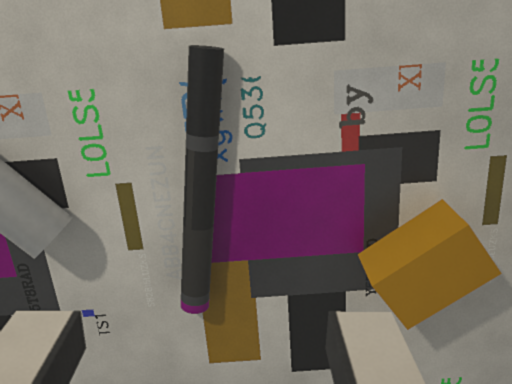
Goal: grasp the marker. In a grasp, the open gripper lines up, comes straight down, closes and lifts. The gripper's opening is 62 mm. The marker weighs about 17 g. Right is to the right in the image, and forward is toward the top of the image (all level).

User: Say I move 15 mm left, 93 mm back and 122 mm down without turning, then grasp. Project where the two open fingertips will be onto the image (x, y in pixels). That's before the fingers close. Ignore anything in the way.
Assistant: (149, 325) and (258, 325)

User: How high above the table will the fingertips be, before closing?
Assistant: 9 mm

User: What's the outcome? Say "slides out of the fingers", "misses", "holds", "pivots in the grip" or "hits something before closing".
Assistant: misses

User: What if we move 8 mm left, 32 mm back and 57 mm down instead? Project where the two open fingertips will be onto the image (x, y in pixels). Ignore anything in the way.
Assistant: (121, 302) and (278, 302)
